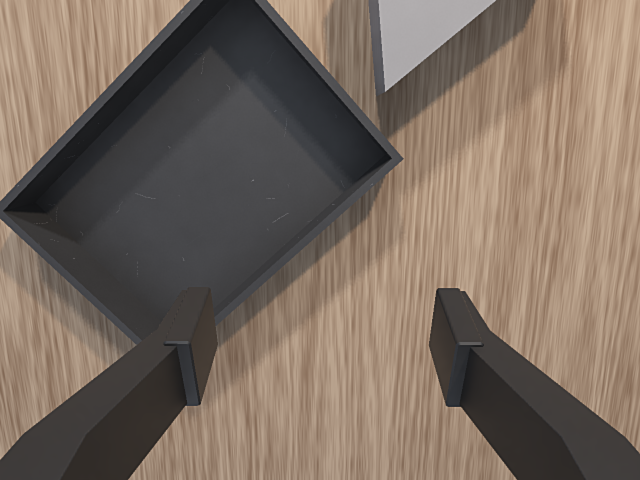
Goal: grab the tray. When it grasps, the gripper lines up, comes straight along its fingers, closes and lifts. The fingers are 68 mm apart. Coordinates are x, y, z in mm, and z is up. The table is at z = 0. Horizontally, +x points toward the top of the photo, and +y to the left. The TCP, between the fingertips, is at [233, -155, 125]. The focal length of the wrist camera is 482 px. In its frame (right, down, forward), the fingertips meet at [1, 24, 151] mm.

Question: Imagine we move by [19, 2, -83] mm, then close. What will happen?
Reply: The fingers miss it, and close on air.

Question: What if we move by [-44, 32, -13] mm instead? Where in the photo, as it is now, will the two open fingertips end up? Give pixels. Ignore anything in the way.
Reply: [140, 416] and [328, 417]

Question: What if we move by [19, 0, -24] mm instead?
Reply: [227, 241] and [420, 242]

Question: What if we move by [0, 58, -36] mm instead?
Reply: [84, 280] and [260, 280]
